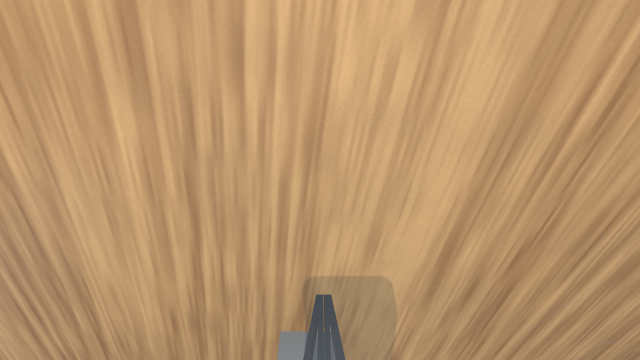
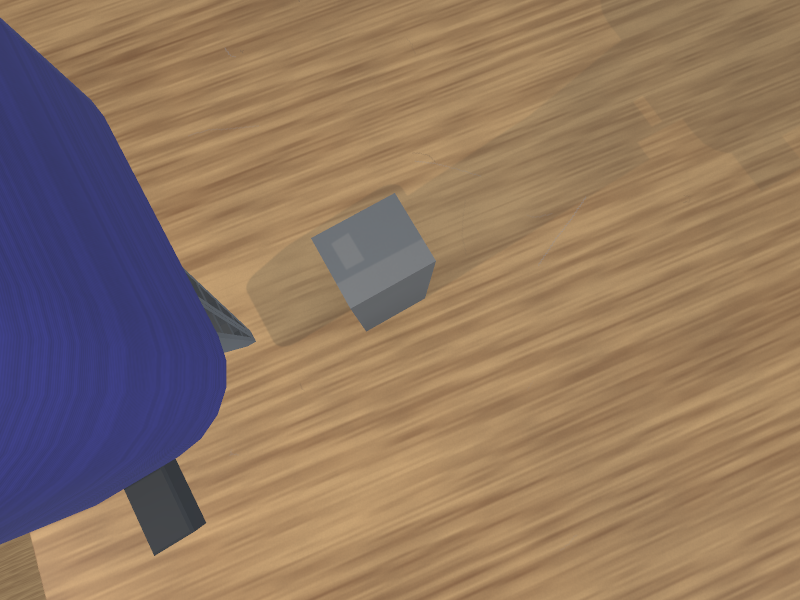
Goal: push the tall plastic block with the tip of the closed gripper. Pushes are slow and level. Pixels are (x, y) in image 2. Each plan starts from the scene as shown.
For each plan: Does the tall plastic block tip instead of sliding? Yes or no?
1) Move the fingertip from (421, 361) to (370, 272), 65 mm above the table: Yes
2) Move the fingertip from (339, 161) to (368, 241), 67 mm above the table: Yes
